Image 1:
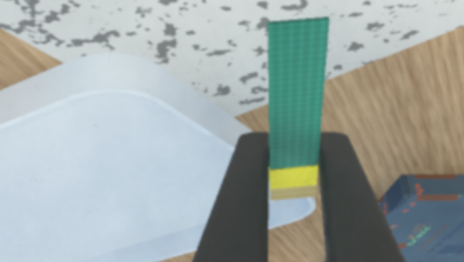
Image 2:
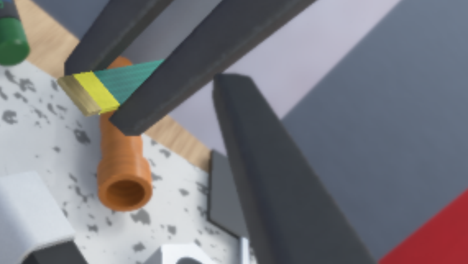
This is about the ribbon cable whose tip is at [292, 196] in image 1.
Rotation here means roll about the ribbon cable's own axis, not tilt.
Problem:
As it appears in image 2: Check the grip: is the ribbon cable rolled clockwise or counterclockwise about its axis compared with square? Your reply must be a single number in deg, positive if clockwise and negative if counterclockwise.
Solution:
+6
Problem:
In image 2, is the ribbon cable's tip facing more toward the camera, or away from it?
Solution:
Toward
